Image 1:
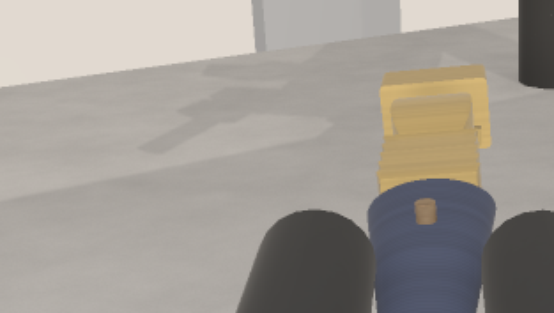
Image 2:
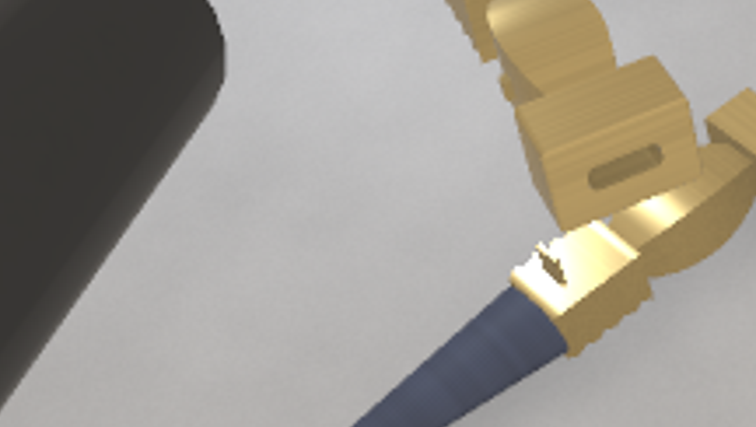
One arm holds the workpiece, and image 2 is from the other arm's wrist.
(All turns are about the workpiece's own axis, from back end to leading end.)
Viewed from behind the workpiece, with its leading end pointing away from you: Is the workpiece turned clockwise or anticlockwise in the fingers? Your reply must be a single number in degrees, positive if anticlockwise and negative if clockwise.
5
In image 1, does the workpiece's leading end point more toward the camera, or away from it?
Away
